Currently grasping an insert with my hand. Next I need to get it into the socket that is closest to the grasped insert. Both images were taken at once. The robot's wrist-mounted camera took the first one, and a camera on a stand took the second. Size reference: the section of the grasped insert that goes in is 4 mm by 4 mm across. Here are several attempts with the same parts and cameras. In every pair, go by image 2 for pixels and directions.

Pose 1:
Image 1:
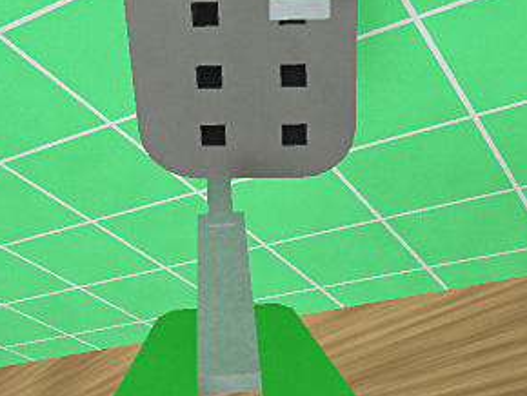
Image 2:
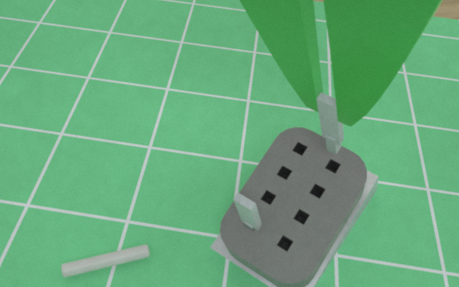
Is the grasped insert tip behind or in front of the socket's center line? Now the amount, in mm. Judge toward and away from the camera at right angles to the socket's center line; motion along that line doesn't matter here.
Behind, 3.5 mm

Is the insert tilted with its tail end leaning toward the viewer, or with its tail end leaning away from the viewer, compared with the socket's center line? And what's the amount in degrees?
Away, 3°

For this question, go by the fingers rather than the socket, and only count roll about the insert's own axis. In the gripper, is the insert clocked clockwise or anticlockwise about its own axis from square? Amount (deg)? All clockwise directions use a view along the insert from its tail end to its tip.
0°
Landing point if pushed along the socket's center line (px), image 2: [333, 158]

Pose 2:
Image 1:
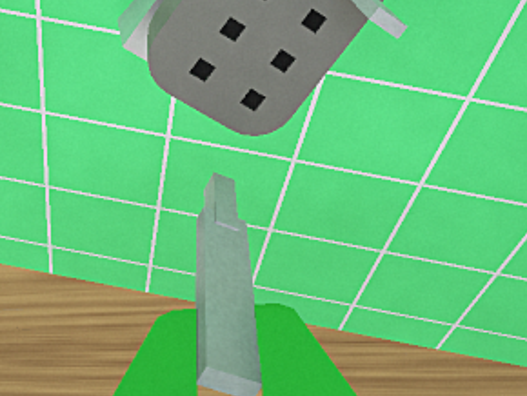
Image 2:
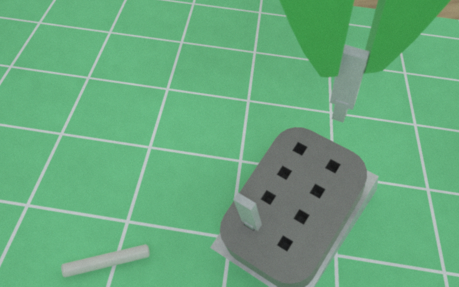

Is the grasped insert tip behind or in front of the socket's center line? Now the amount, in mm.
Behind, 1.1 mm

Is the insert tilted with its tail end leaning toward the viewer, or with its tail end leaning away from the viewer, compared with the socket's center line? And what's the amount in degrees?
Away, 3°

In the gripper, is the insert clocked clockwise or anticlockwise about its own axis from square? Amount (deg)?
Clockwise, 28°
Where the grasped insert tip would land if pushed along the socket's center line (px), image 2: [334, 163]
